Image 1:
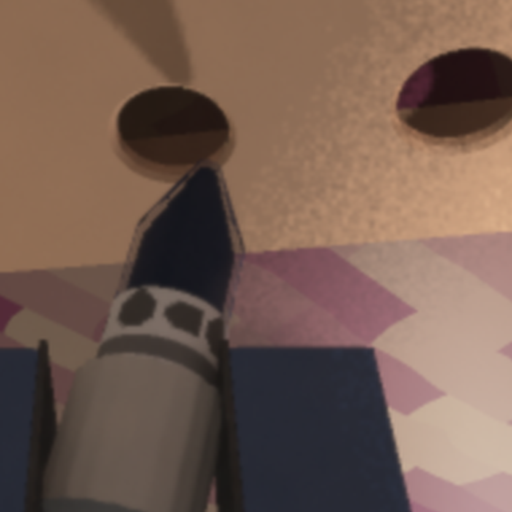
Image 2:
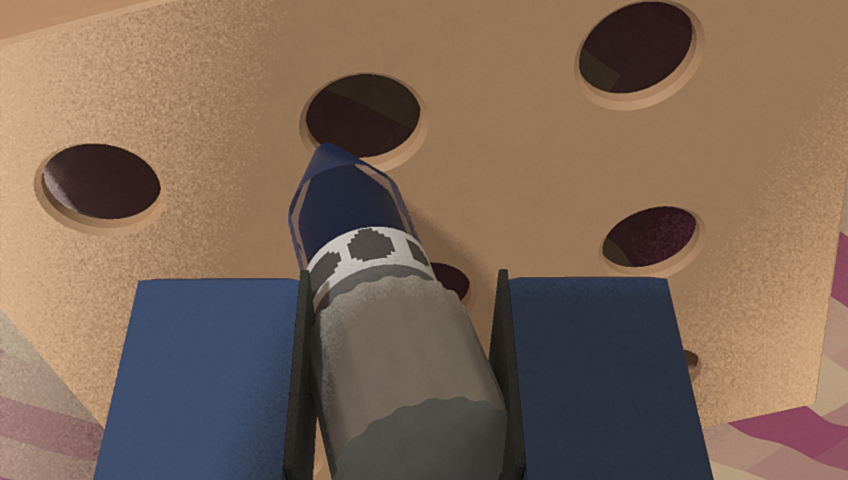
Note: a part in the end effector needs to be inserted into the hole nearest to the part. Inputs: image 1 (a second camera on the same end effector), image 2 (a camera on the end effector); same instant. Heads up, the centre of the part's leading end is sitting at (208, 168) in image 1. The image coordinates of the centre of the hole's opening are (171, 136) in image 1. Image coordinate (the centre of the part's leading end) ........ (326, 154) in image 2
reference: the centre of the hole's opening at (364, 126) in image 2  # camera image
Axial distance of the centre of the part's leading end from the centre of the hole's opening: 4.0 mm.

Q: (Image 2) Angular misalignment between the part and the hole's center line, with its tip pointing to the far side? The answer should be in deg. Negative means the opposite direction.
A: 5
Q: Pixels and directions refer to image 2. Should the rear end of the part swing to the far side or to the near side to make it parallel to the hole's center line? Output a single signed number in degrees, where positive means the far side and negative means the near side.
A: 5
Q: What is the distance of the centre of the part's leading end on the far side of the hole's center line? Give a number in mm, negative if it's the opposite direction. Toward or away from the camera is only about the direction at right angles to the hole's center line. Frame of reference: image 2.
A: -0.2
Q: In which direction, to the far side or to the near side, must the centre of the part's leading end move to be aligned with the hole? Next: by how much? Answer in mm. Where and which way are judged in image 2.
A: 0.2 mm to the far side
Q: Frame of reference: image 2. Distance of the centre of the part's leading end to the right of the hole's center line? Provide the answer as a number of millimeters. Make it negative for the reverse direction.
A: -3.8
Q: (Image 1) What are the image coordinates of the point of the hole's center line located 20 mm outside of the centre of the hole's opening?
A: (155, 296)
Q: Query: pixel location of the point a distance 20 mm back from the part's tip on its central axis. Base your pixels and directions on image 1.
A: (162, 346)
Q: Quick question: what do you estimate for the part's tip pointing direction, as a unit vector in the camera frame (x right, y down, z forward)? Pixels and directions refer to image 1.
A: [0.23, -0.83, 0.52]
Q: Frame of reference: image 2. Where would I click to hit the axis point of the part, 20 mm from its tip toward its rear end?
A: (373, 297)
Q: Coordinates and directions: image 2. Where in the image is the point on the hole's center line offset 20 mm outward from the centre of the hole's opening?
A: (381, 278)
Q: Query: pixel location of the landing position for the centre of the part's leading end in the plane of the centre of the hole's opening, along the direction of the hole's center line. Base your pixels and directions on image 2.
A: (325, 127)
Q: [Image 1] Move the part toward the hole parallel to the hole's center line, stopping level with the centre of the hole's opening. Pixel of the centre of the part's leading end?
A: (210, 140)
